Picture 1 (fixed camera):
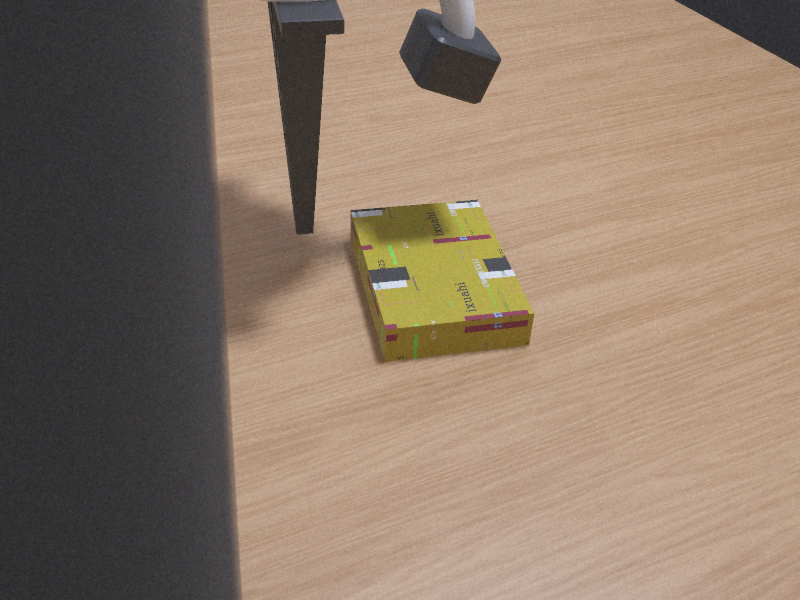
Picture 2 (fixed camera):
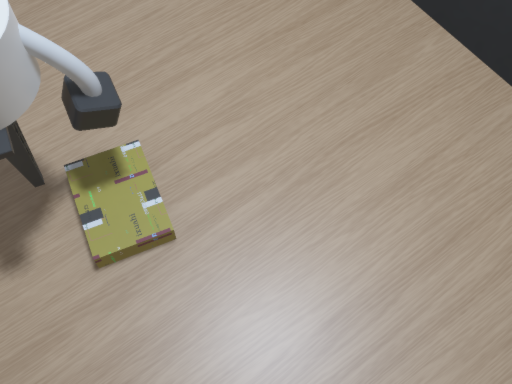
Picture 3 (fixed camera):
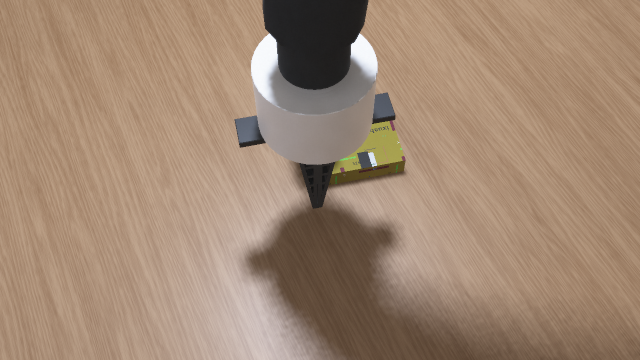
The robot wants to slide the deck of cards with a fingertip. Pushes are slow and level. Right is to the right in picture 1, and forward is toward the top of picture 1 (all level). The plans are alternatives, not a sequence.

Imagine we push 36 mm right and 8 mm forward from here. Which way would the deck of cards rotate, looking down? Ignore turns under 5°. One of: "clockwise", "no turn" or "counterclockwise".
clockwise

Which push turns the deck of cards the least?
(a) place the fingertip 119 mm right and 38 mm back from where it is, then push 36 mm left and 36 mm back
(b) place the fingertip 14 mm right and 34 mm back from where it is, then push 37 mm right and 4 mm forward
(b)

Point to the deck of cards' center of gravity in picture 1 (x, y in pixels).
(434, 273)

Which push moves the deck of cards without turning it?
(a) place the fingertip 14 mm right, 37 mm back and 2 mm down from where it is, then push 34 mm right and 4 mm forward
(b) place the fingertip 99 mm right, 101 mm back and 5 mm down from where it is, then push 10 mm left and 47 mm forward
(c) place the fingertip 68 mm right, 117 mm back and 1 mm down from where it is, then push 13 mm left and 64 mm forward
(a)

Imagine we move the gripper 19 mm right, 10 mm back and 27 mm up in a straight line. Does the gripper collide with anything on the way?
No

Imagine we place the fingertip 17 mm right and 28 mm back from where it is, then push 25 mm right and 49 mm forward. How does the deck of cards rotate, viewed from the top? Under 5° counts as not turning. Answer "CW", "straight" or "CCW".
CW

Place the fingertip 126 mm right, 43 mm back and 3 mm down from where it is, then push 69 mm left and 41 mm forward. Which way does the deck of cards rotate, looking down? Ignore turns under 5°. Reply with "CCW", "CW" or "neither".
CCW

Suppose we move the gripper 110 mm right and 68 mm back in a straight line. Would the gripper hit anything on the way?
Yes

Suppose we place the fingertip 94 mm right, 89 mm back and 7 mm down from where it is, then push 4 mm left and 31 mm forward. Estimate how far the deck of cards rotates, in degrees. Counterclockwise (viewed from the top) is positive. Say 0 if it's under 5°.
8

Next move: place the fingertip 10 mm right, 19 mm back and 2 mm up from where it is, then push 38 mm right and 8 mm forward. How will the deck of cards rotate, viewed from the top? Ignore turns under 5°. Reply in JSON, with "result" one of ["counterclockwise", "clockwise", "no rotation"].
{"result": "clockwise"}
